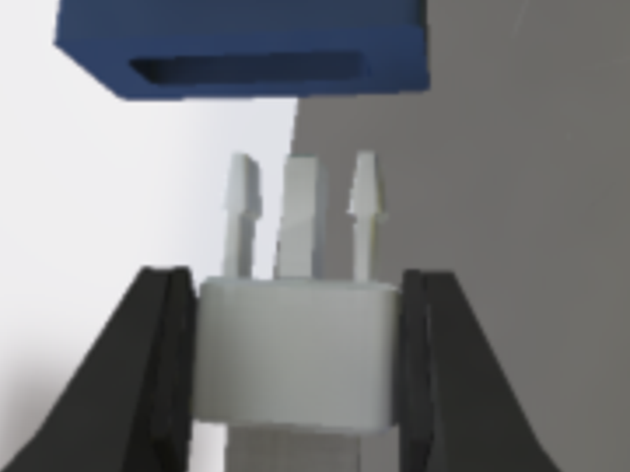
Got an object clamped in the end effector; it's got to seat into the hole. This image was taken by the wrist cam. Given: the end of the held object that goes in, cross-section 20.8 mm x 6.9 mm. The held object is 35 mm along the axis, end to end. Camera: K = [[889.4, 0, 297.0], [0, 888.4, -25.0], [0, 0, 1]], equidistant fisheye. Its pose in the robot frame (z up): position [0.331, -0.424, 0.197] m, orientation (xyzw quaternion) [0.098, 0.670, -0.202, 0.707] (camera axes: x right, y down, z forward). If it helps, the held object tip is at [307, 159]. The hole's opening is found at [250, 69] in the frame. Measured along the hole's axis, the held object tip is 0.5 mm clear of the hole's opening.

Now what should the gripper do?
Twist the object 3° clockwise, as seen from its tail end. Shift the object 6.4 mm left and 34.6 mm to the near side. Then guide it straight in.
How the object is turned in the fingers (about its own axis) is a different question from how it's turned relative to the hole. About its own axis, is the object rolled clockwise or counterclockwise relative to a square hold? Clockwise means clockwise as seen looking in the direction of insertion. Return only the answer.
counterclockwise
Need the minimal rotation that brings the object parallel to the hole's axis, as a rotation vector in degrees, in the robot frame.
[-2, 0, 1]
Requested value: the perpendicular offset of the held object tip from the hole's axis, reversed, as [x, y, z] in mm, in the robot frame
[-34.9, 0.7, 4.9]
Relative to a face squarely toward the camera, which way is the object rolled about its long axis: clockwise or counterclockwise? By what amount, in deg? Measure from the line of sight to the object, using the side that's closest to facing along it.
14° counterclockwise
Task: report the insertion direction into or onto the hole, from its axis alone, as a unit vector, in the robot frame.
[0.00, -0.99, 0.14]
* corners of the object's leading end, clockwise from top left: [230, 152], [374, 152], [382, 164], [245, 164]
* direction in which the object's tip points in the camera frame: [0.05, -0.91, 0.41]
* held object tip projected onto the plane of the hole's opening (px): [307, 155]
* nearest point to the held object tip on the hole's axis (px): [249, 74]
